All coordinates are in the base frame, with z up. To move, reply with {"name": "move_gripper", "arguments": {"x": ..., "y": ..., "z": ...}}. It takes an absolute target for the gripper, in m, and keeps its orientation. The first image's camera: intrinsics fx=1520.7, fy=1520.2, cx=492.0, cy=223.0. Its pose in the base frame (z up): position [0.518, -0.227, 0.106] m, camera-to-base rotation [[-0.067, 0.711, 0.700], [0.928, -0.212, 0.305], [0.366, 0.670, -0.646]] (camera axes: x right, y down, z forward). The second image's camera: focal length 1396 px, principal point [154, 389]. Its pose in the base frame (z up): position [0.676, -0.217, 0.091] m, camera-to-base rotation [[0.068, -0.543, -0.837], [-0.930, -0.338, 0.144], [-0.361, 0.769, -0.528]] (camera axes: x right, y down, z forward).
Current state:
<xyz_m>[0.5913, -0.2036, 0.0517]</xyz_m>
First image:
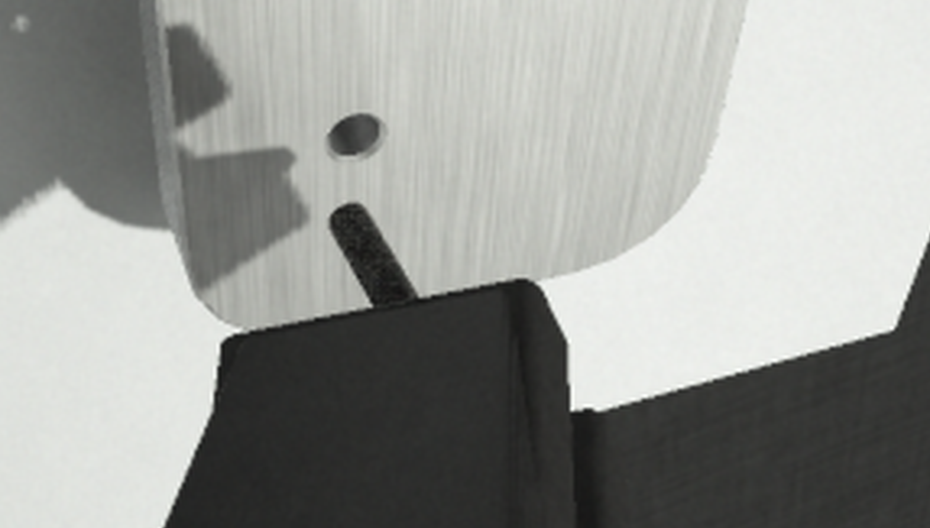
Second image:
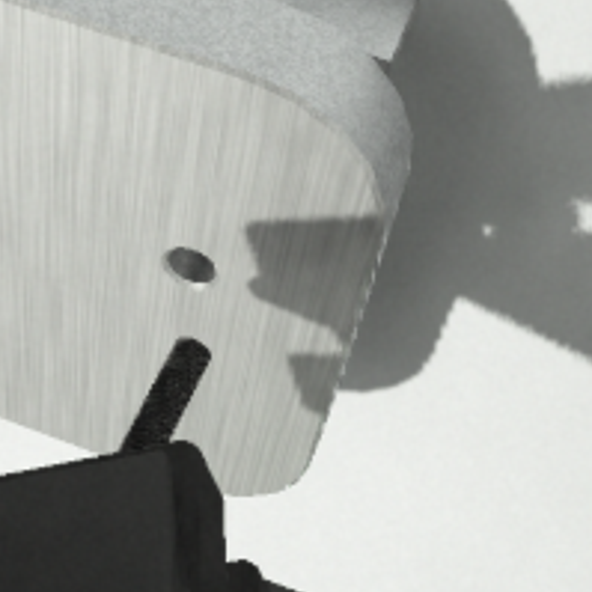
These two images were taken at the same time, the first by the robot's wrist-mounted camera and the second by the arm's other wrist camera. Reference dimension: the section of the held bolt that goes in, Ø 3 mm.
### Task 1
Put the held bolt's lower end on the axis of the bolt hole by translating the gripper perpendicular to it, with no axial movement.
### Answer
{"name": "move_gripper", "arguments": {"x": 0.5908, "y": -0.2007, "z": 0.0517}}
